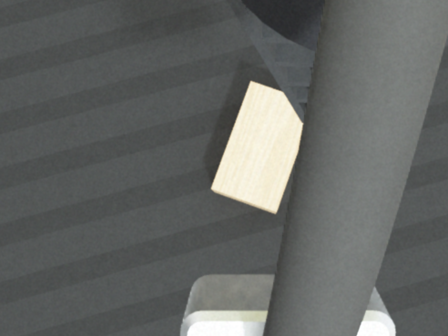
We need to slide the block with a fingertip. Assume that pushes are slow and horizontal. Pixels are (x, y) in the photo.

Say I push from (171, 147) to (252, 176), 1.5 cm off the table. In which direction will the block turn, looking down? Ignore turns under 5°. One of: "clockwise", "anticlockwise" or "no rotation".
anticlockwise

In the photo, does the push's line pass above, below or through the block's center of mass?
Below it

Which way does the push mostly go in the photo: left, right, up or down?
right
